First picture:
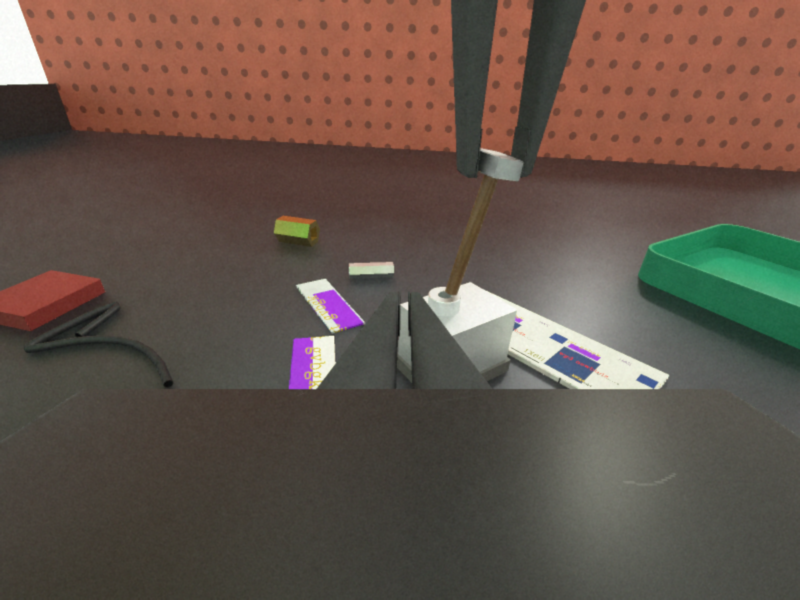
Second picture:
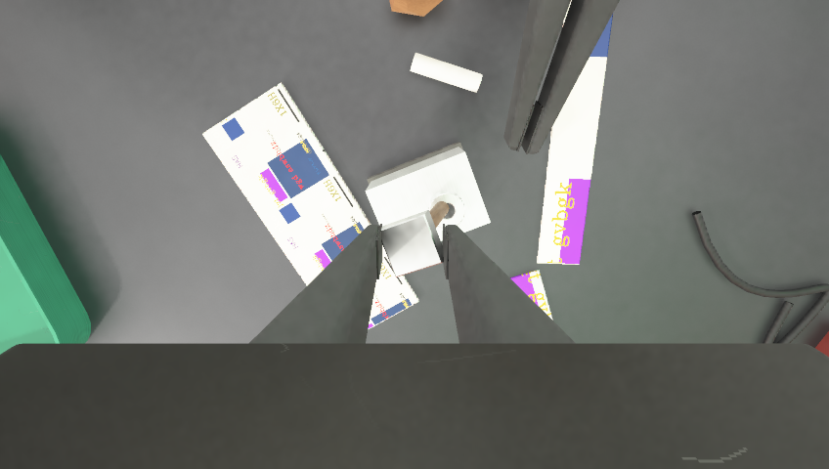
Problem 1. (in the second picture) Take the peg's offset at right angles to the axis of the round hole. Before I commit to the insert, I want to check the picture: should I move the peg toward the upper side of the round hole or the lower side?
Move it toward the lower side in the picture.
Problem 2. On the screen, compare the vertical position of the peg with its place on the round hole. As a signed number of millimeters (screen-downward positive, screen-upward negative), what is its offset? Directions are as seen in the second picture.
-2 mm
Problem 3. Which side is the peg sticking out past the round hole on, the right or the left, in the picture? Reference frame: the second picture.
left
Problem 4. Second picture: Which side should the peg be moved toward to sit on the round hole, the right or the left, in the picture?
right
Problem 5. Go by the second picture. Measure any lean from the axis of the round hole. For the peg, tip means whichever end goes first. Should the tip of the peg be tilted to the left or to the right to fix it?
The tip should be tilted to the left.
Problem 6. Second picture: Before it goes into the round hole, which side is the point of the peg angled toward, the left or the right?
It's angled toward the right.
